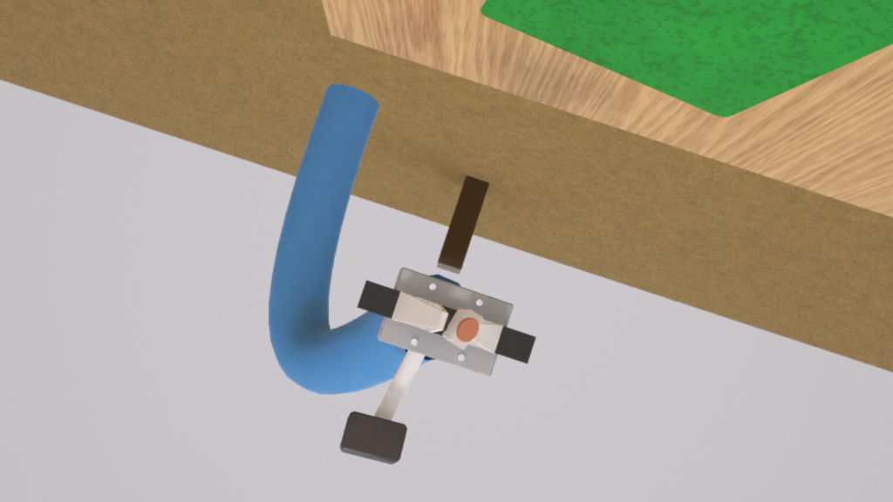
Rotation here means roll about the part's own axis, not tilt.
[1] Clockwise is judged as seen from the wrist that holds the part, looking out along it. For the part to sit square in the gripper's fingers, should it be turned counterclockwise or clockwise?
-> clockwise

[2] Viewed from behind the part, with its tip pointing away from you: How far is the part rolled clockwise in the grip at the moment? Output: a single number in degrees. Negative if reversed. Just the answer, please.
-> -13.8
